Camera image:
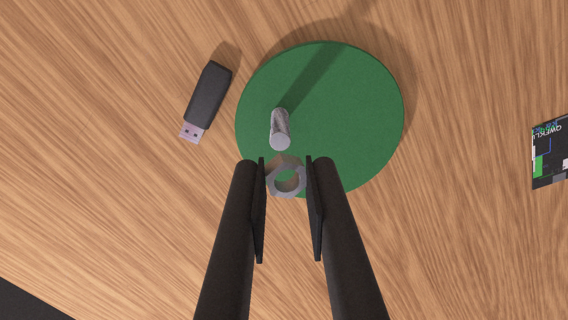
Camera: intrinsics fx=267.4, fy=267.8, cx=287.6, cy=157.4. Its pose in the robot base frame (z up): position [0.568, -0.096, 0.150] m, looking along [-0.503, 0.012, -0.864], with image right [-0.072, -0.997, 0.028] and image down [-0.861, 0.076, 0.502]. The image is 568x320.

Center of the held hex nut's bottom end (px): (283, 170)
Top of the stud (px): (280, 141)
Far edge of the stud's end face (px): (280, 151)
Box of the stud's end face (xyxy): [269, 132, 290, 151]
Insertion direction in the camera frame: [-0.03, -0.50, 0.86]
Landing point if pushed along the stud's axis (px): (282, 156)
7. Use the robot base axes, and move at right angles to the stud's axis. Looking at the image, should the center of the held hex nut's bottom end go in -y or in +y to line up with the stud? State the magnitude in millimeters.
0.7 mm +y
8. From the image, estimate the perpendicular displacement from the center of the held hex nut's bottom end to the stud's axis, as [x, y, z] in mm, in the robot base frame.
[7.6, 0.7, 0.0]
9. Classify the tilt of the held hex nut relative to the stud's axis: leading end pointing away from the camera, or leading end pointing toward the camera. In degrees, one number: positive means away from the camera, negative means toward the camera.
1.9
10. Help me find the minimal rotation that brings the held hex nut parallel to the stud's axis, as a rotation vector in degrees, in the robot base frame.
[-11, -1, 0]
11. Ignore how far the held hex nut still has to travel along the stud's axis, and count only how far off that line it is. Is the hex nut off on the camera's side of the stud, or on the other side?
the other side
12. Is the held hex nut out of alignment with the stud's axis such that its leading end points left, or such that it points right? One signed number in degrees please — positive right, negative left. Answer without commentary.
-11.0
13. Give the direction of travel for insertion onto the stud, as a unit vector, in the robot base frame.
[0.00, 0.00, -1.00]
